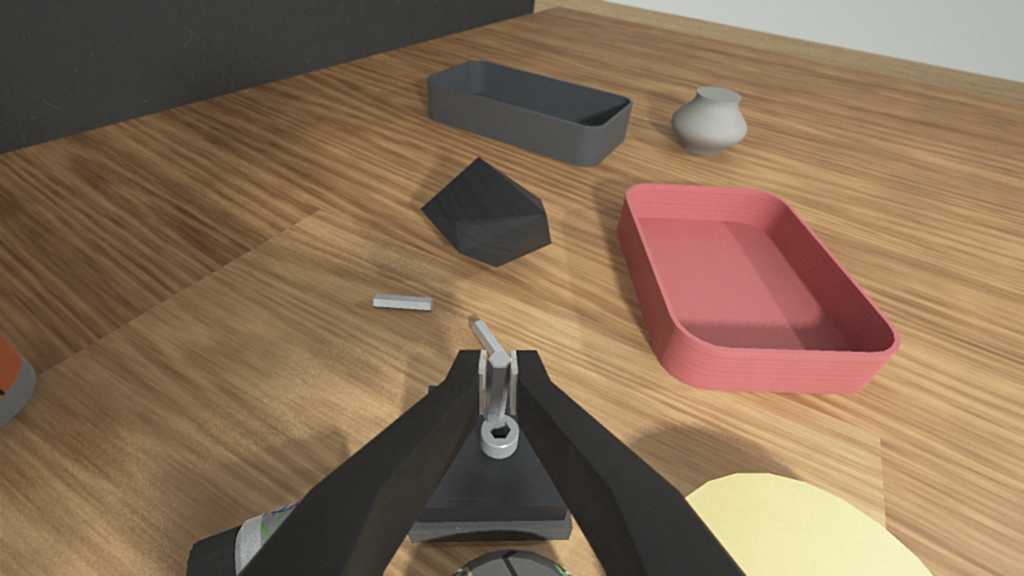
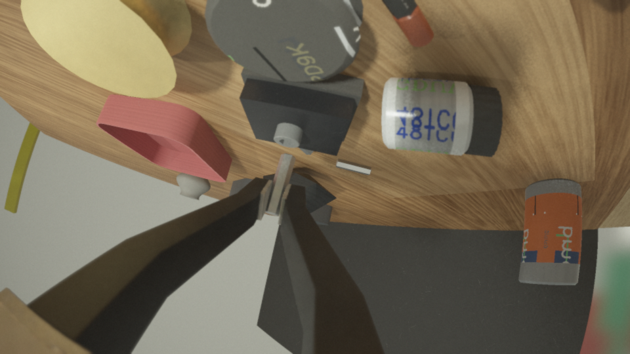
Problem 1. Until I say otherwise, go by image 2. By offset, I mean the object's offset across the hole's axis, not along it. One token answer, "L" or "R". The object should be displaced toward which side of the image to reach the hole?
L

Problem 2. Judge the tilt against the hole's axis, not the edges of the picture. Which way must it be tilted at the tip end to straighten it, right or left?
left

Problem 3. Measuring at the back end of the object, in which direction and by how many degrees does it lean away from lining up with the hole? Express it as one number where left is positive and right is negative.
+2°

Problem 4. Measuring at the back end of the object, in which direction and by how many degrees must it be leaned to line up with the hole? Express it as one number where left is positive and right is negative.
-2°

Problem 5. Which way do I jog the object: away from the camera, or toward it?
toward
